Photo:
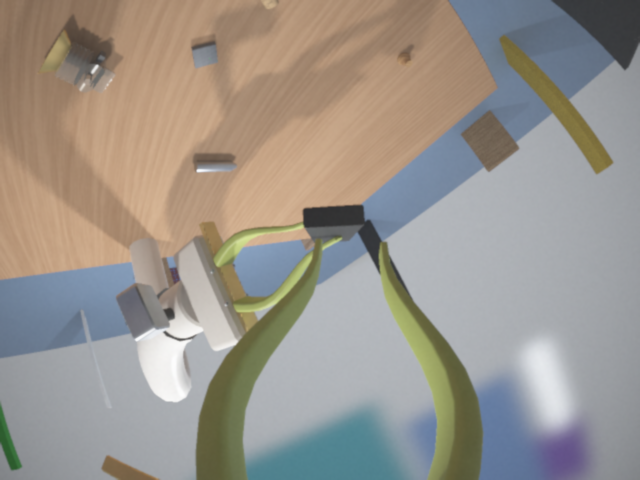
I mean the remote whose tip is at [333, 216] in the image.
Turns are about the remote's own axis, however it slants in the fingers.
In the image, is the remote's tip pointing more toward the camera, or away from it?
toward
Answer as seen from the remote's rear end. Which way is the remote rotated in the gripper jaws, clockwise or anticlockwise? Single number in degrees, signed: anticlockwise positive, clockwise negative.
22.5
